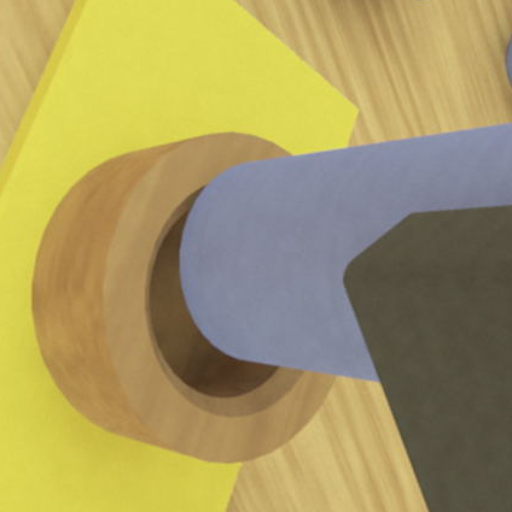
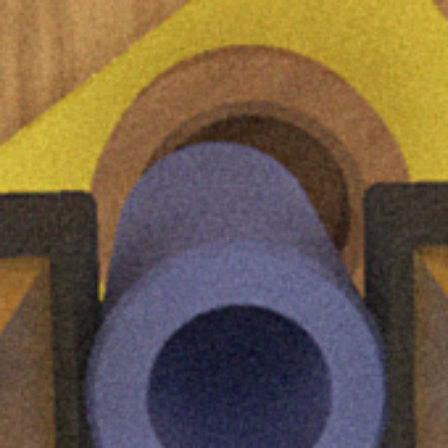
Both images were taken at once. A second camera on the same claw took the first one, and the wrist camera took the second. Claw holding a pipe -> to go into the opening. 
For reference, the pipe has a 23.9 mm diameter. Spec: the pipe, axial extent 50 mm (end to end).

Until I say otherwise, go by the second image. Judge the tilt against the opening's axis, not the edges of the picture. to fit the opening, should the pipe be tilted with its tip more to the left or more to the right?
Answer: right
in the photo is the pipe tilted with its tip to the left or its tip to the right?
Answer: left
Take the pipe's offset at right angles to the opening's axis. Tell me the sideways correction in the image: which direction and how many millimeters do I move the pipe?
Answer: Right, 4.1 mm
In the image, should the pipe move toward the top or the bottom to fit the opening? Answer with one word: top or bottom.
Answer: top
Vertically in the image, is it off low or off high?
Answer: Low
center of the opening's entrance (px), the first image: (241, 297)
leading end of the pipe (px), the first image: (260, 261)
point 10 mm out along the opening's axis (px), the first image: (305, 299)
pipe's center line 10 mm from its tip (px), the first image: (323, 262)
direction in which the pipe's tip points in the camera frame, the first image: [-0.51, -0.02, 0.86]
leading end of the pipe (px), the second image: (217, 241)
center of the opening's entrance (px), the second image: (251, 218)
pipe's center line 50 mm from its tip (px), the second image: (239, 394)
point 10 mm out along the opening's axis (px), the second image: (253, 238)
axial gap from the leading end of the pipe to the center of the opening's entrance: 0.06 cm
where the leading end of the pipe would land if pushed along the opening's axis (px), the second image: (217, 240)
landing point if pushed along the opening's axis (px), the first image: (256, 261)
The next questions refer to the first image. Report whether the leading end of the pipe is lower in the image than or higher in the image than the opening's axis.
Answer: higher
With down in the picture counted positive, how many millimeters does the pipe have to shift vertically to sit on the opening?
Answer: 4.3 mm
